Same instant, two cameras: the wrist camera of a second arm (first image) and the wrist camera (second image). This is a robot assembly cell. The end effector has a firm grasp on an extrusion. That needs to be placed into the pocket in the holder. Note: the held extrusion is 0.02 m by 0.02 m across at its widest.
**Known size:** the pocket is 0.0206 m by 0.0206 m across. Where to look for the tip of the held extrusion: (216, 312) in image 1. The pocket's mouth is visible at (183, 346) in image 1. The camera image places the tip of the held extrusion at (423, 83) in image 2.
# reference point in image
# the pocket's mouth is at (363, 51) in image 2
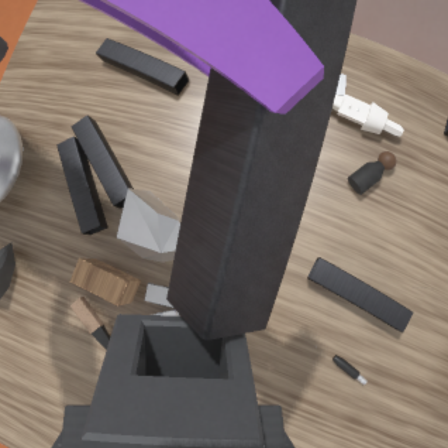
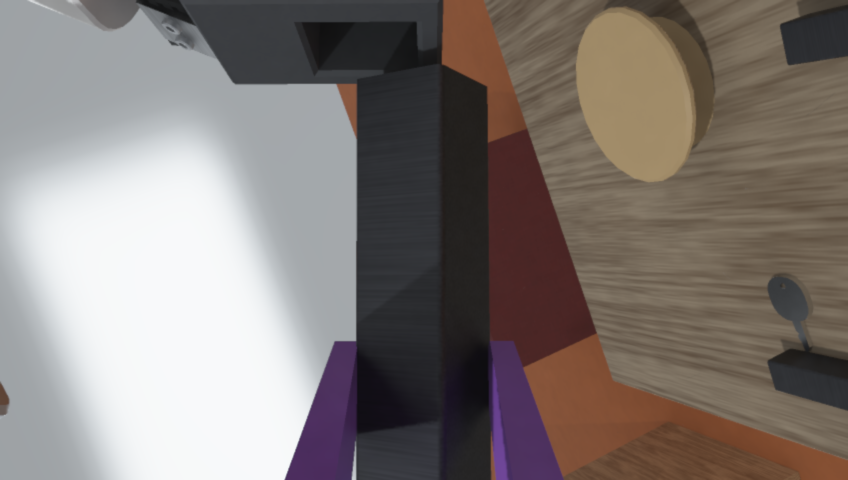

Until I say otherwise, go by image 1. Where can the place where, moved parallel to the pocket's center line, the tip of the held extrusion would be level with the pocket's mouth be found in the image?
(215, 323)
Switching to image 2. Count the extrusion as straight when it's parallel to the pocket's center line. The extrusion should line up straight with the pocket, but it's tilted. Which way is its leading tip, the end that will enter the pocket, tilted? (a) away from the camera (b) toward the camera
b
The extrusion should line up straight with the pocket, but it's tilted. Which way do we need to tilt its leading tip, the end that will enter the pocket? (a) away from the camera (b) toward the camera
a
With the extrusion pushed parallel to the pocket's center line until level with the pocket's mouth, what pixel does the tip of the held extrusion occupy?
(423, 69)
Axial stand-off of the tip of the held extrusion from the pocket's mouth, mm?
3.1 mm
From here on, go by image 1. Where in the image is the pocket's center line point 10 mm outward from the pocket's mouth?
(184, 310)
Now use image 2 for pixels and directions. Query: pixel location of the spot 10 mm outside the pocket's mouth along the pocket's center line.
(362, 100)
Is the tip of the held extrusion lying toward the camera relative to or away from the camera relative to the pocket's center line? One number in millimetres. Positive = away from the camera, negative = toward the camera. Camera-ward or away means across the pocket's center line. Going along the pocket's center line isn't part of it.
7.5
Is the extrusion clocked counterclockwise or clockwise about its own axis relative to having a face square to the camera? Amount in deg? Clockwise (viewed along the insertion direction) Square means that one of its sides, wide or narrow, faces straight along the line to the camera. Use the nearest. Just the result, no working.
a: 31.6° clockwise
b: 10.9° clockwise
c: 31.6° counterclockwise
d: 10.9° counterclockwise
c
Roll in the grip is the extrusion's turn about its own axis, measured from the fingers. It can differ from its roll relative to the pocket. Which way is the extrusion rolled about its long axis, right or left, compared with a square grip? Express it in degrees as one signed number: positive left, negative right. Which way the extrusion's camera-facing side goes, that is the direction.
31.6
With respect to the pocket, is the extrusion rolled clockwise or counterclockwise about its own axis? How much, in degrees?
Counterclockwise, 30.9°
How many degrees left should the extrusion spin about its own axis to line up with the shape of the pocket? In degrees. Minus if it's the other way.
-30.9
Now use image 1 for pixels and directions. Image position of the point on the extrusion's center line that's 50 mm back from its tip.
(264, 116)
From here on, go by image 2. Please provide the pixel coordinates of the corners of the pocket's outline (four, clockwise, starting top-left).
(300, 24), (416, 24), (418, 74), (318, 74)
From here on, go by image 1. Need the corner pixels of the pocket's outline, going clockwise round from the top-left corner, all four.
(144, 322), (223, 325), (229, 376), (135, 372)
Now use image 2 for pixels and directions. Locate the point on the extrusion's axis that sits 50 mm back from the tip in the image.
(424, 333)
